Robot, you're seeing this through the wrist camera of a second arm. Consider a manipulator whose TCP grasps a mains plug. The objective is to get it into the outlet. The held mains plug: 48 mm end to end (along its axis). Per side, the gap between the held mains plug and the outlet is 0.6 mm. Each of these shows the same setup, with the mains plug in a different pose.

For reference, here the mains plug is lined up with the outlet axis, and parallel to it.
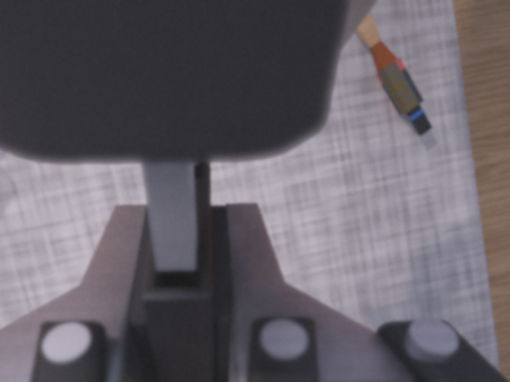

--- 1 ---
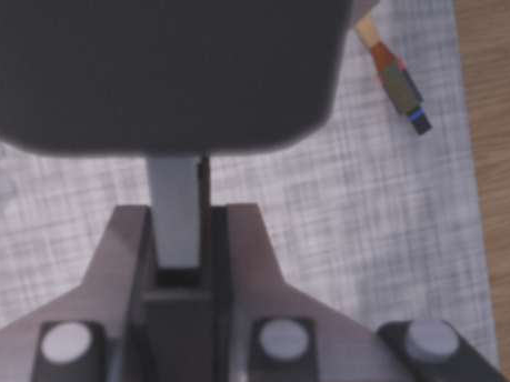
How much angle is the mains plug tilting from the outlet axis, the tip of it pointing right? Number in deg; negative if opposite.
0

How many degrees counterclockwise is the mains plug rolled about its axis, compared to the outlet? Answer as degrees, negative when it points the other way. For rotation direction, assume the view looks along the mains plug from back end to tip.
0

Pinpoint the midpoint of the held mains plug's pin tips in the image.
[184, 195]

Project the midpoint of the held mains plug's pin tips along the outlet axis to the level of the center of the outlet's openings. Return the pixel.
[185, 206]

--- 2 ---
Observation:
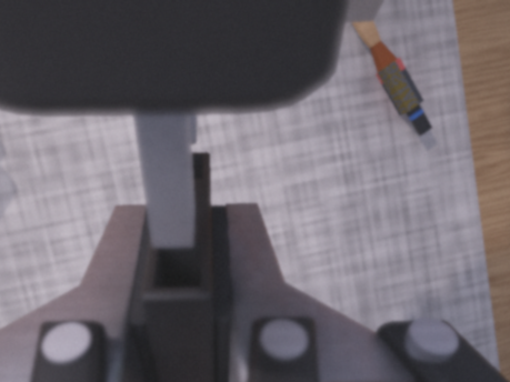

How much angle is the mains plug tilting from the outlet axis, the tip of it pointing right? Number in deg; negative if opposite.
0

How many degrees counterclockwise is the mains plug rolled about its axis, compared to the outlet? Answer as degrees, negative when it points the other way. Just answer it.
0

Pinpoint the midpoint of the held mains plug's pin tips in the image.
[179, 176]

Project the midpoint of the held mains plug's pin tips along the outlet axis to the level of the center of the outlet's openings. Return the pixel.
[182, 208]

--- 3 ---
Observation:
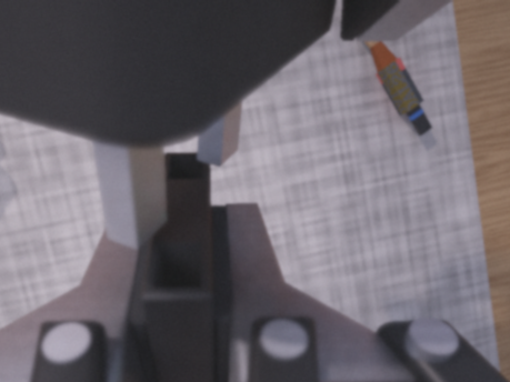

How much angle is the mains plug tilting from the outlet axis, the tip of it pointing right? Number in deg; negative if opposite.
-3

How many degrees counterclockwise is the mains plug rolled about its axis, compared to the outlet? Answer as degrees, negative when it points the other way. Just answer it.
-26

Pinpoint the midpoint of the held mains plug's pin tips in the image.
[183, 190]

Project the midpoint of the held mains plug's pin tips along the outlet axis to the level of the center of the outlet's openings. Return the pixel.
[183, 194]

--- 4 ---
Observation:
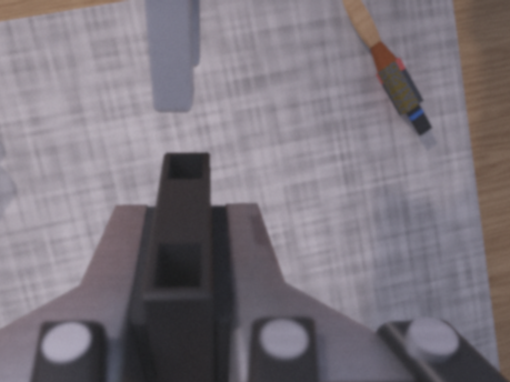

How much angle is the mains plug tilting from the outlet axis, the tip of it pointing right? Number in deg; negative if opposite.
-1

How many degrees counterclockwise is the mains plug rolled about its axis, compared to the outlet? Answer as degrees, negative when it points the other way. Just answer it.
-1

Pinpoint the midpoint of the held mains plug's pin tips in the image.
[182, 81]

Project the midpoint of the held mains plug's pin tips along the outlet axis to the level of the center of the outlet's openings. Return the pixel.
[187, 162]

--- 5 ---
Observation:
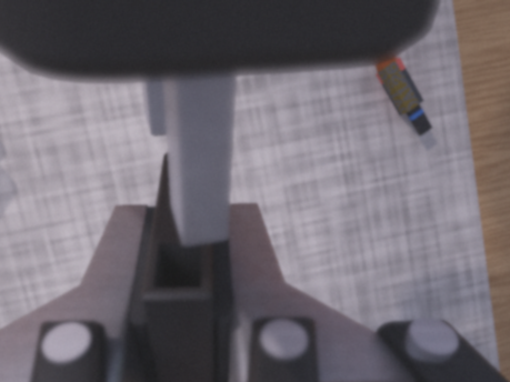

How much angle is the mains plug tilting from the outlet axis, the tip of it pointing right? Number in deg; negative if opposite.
-1

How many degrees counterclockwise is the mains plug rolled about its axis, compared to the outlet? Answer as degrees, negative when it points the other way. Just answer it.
13

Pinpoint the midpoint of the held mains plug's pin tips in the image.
[177, 167]

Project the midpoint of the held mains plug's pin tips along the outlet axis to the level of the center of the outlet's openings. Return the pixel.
[182, 223]

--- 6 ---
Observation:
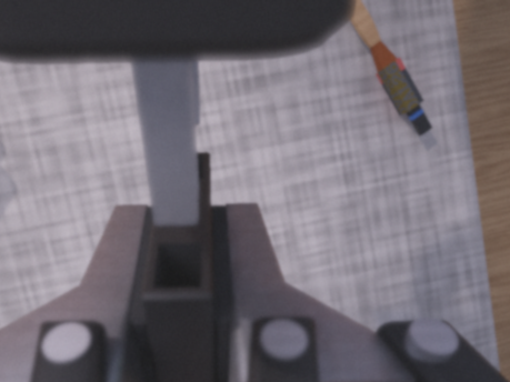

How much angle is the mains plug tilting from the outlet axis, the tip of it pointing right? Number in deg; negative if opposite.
0

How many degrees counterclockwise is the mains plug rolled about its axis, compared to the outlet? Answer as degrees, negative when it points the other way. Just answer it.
0

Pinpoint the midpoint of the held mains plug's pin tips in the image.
[182, 156]

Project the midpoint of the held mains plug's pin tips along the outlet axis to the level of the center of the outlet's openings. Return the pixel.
[186, 208]
